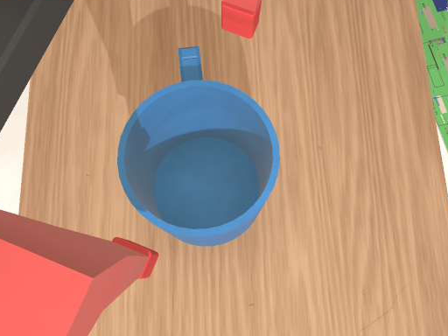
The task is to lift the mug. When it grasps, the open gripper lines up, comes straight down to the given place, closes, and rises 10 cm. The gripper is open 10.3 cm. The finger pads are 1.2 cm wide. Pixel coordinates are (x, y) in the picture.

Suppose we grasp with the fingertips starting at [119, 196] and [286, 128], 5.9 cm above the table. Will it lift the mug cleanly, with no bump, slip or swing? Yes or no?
Yes
